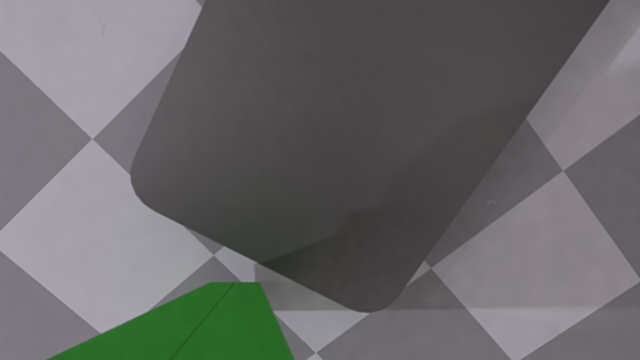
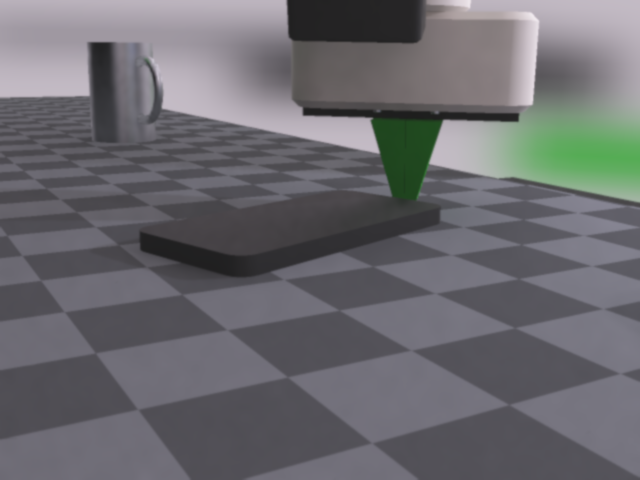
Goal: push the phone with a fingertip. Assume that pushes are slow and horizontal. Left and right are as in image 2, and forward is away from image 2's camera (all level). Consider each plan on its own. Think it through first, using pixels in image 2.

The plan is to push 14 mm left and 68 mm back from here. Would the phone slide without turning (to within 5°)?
Center of mass: (302, 225)
Path: (405, 199) to (393, 222)
Looking along the push, its line passes 47 mm left of the center of mass.
Pushing on the left turns it clockwise.
Answer: No.

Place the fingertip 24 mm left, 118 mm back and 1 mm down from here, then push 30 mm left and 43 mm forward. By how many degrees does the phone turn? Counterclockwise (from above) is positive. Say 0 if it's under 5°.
Center of mass: (302, 225)
Path: (381, 245) to (318, 225)
Looking along the push, its line passes 7 mm right of the center of mass.
Pushing on the right turns it counterclockwise.
Answer: 16
